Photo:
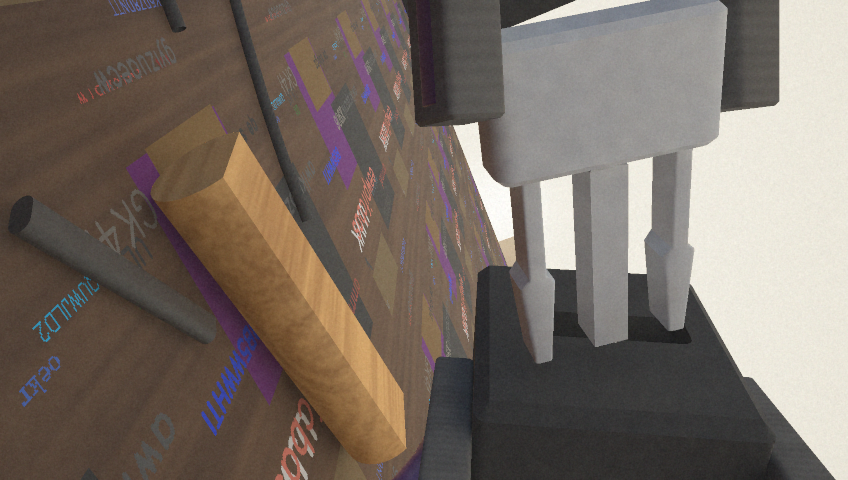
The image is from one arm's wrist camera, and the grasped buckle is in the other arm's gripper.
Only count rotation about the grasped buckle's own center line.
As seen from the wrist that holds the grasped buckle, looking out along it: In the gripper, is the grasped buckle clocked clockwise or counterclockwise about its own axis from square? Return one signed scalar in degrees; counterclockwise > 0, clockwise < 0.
-9

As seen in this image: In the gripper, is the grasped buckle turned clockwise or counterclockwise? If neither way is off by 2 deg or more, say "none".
Clockwise
